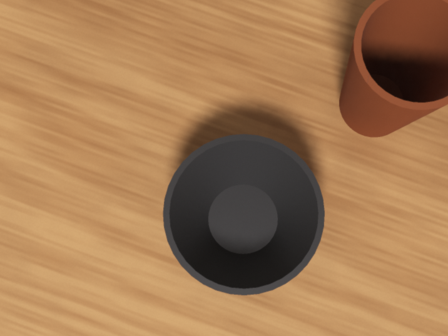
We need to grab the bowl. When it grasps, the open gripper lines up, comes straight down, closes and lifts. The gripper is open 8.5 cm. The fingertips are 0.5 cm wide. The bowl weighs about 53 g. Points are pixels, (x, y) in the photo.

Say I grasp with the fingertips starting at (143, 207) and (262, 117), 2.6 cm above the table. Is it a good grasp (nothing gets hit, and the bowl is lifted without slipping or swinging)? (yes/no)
no
